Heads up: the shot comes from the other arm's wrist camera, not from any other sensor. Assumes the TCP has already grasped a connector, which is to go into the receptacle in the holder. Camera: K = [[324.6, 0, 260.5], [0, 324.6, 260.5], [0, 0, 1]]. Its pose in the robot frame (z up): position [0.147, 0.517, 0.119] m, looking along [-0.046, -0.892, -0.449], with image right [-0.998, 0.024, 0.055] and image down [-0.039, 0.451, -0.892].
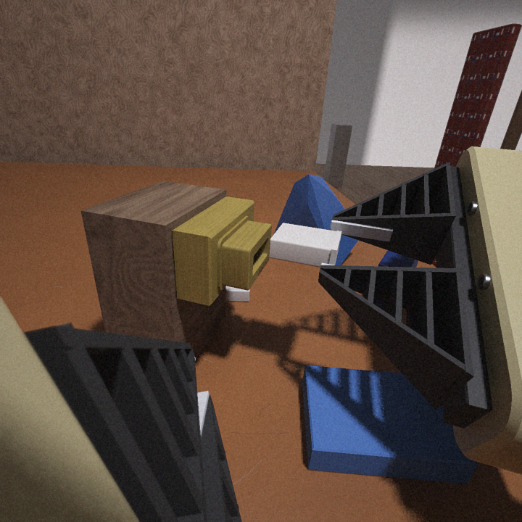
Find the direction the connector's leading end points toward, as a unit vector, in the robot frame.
[0.95, -0.32, 0.00]
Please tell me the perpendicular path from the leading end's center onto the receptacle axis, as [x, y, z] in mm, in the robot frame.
[1.2, 3.4, -6.8]
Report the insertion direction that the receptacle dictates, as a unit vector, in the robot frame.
[0.95, -0.32, 0.00]
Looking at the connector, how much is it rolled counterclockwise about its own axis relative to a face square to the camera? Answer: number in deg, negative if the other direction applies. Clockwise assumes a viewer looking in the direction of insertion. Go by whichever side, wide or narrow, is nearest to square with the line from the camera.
22
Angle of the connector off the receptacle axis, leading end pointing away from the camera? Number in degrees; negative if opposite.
0
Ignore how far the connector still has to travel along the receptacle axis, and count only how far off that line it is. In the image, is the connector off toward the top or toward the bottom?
Top
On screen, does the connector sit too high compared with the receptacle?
Yes
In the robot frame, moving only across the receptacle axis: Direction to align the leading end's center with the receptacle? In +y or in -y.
+y
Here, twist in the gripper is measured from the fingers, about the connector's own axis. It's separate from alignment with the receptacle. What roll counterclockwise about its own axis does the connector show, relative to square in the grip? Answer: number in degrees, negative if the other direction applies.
-24
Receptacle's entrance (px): (261, 255)
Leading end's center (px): (276, 239)
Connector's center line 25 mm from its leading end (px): (336, 249)
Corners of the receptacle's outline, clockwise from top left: (268, 236), (267, 254), (252, 276), (253, 256)
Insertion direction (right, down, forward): [-0.95, -0.18, 0.24]
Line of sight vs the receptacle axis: 76°
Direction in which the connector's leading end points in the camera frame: [-0.95, -0.18, 0.24]
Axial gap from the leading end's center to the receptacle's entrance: 0.005 m
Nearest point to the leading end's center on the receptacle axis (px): (272, 257)
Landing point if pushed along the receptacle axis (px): (264, 237)
